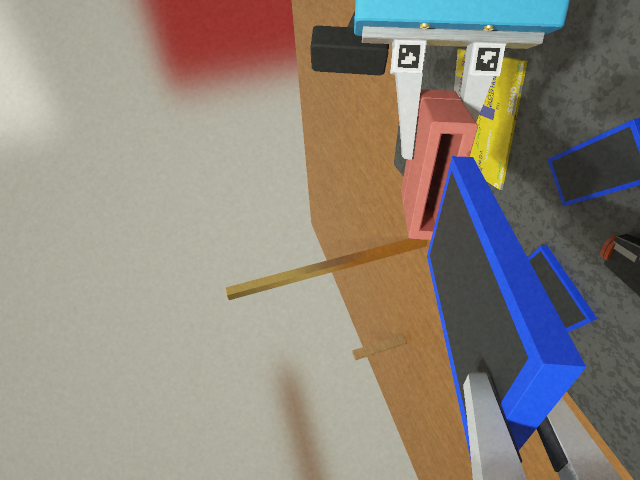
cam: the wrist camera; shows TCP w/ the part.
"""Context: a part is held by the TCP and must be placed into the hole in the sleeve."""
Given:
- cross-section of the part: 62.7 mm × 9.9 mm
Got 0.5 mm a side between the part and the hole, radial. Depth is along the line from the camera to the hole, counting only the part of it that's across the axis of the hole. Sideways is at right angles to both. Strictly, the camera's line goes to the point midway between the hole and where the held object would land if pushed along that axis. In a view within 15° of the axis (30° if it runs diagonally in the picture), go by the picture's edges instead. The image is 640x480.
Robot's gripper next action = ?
It's lined up and straight, so push it straight in.

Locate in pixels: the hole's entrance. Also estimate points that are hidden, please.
(439, 188)

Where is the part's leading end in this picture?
(447, 211)

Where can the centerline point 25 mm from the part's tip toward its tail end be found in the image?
(457, 241)

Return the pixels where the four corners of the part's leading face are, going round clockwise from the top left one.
(451, 155), (473, 156), (444, 257), (426, 256)

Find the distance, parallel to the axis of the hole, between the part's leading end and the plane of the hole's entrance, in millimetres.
25 mm

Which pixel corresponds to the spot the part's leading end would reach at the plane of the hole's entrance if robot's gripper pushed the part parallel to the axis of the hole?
(439, 187)
